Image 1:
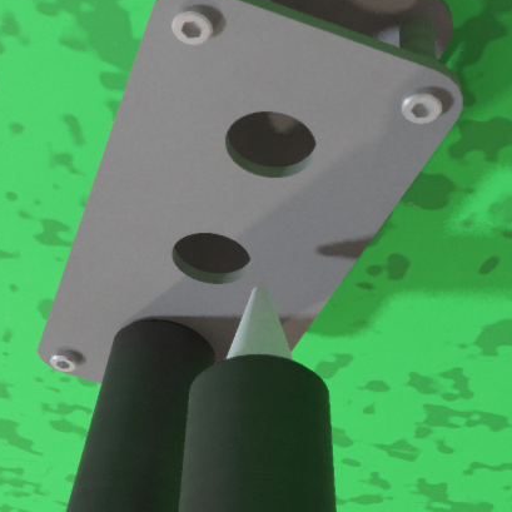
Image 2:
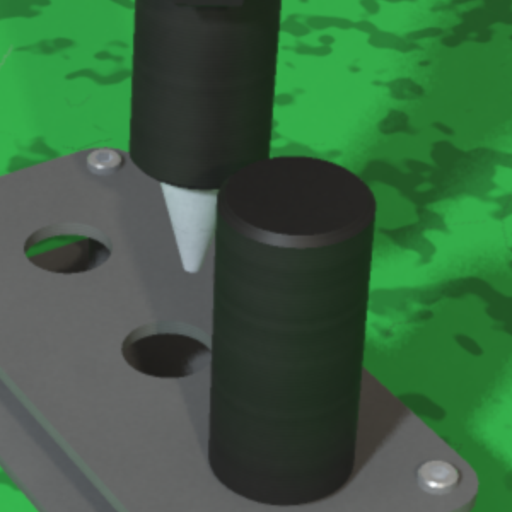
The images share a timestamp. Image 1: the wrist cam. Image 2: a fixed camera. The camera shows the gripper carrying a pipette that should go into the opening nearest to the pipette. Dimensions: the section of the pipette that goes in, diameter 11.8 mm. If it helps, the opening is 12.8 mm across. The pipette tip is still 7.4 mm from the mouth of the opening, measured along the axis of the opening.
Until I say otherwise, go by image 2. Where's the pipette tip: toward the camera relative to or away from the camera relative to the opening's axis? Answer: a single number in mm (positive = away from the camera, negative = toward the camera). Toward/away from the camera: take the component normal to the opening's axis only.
+9

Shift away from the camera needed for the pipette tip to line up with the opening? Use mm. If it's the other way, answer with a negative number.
-9

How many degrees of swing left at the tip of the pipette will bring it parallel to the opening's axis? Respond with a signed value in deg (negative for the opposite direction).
-2

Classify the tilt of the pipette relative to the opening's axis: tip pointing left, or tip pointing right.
left

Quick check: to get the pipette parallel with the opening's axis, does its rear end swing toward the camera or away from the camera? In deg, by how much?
toward, 6°

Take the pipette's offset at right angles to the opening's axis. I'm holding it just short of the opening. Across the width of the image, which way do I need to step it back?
To the left.
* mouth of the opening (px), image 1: [211, 259]
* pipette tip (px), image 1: [260, 290]
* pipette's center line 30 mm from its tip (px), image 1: [258, 493]
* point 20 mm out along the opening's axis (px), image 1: [189, 372]
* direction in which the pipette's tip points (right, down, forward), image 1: [0.02, -0.59, 0.81]
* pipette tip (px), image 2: [192, 267]
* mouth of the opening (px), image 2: [168, 349]
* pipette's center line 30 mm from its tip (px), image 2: [204, 66]
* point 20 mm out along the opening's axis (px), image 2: [170, 227]
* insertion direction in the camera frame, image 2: [0.00, 0.76, 0.65]
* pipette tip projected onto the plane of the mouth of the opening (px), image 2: [191, 311]
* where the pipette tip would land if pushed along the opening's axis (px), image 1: [265, 251]

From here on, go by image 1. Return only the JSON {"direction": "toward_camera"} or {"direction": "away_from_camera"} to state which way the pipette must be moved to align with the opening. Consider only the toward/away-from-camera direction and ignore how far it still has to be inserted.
{"direction": "away_from_camera"}
